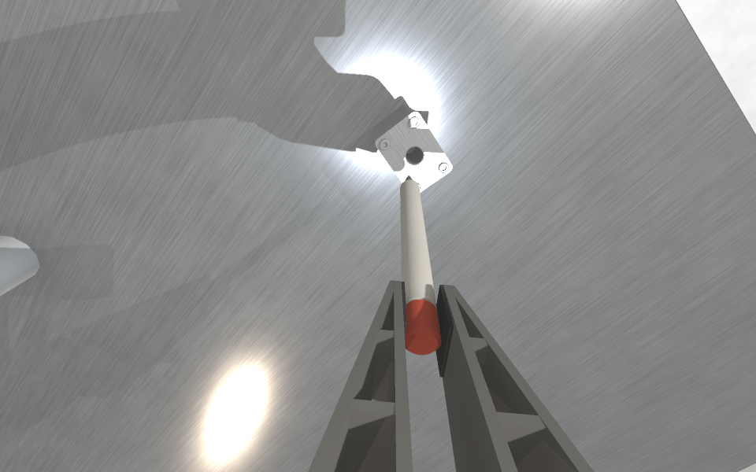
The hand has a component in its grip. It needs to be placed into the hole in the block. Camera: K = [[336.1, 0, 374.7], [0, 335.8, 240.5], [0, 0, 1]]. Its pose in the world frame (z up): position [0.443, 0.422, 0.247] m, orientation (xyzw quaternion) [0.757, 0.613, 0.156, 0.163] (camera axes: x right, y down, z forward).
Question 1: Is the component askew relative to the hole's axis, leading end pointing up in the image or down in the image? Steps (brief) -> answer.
Leading end at (408, 175)
50 mm back along its center line: (411, 212)
If it were straight, that would be at (422, 204)
The difference has a component of 8.2 px down in the image
At about 1.99 px/mm, that's 8.2 / 1.99 = 4.1 mm
Its tail end leans asin(4.1 / 50) = 5° that way, so its leading end points up in the image
Answer: up
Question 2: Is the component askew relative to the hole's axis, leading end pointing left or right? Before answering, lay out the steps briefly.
Leading end at (408, 175)
50 mm back along its center line: (411, 212)
If it were straight, that would be at (422, 204)
The difference has a component of 9.9 px left
At about 2.11 px/mm, that's 9.9 / 2.11 = 4.7 mm
Its tail end leans asin(4.7 / 50) = 5° that way, so its leading end points right
Answer: right
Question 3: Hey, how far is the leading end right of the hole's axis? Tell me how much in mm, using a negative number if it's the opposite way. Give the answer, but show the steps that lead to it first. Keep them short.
Leading end at (408, 175), hole at (414, 155)
Gap along the axis ≈ 22.2 mm
Pushed straight in, it lands at (404, 167)
Its miss has a component of 9.8 px left
Scale that way ≈ 1.51 px/mm
Offset = 9.8 / 1.51 = 6.5 mm
Answer: -6.5
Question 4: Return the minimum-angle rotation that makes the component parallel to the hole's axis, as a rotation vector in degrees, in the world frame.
[-6, -4, 0]
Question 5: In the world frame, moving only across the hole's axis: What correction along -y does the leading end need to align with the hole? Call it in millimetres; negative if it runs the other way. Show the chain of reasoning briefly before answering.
Move right ≈ 6.5 mm, along [0.20, 0.98, 0.00]
Move down in the image ≈ -7.3 mm, along [0.98, -0.20, 0.00]
y: 6.5 × 0.98 + -7.3 × -0.2 = 7.8 mm
Answer: -7.8
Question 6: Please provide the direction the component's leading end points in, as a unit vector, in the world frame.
[-0.06, 0.11, -0.99]
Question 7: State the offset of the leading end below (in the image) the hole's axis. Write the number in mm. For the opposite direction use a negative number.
+7.3
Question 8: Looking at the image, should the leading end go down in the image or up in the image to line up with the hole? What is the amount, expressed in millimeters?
7.3 mm up
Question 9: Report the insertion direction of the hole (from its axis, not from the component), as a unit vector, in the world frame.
[0.00, 0.00, -1.00]
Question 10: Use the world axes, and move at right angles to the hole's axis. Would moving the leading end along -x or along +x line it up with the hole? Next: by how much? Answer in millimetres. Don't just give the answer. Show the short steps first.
Move right ≈ 6.5 mm, along [0.20, 0.98, 0.00]
Move down in the image ≈ -7.3 mm, along [0.98, -0.20, 0.00]
x: 6.5 × 0.2 + -7.3 × 0.98 = -5.9 mm
Answer: 5.9 mm -x
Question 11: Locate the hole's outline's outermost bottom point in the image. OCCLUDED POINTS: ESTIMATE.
(414, 164)
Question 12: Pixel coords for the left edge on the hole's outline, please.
(406, 155)
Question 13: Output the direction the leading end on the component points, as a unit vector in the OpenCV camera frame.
[0.06, -0.51, 0.86]
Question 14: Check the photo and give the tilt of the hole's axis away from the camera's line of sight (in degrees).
15
